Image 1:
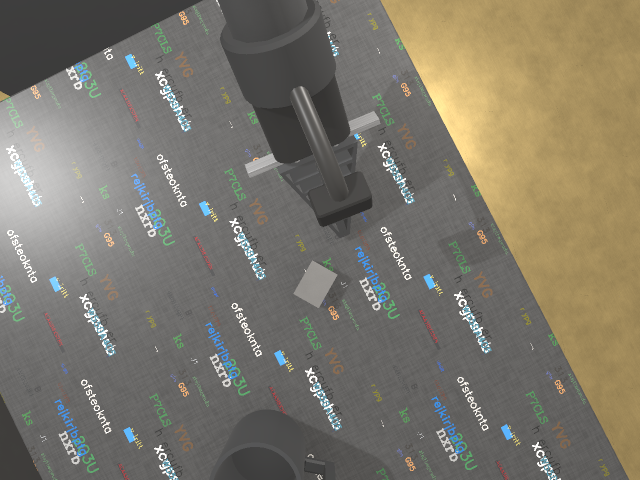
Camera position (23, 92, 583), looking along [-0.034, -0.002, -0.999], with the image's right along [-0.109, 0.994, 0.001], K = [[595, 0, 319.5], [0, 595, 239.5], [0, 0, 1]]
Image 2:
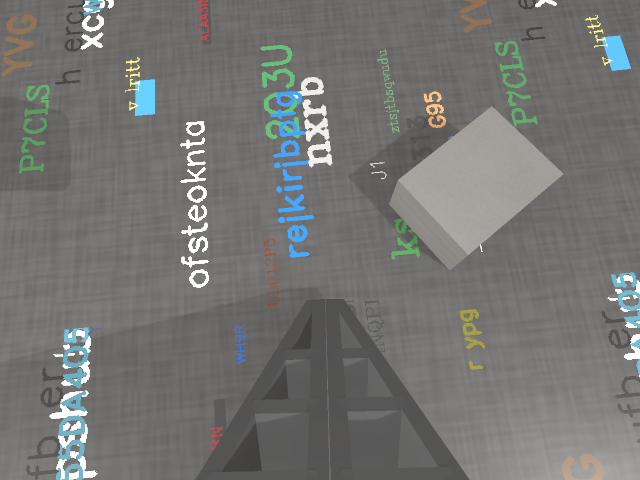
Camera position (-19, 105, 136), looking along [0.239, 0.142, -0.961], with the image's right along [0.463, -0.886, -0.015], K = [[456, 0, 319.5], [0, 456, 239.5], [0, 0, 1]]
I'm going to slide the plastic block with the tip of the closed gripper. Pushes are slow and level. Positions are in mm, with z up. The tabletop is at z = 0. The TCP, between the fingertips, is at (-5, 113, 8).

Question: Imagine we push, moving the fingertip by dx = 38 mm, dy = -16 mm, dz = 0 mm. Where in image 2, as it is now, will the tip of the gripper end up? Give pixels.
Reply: (434, 221)

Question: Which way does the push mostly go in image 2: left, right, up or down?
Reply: right

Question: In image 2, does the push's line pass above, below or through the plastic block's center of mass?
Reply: Through it

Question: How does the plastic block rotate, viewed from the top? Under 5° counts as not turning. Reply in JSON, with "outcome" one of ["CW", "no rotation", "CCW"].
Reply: {"outcome": "no rotation"}
